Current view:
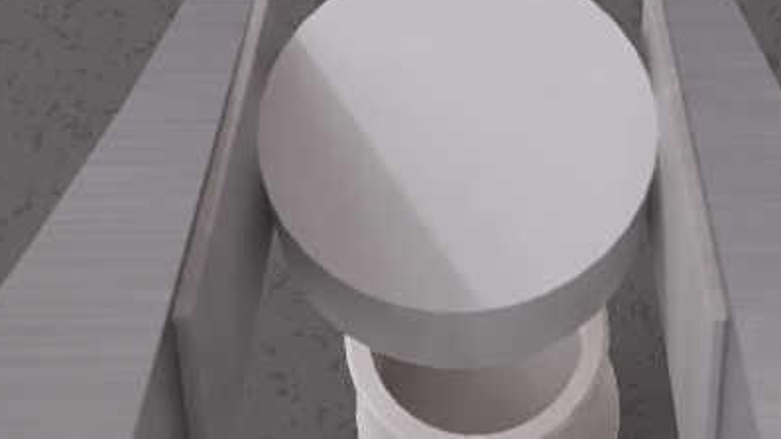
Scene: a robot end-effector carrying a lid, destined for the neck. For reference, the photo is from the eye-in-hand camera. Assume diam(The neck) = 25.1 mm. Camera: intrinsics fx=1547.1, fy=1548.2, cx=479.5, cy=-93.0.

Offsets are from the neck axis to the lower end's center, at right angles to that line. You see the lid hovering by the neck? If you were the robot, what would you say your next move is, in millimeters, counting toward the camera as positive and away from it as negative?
+2.3 mm

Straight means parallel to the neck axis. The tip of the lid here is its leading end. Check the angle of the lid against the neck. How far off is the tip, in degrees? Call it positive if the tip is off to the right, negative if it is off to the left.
-2°
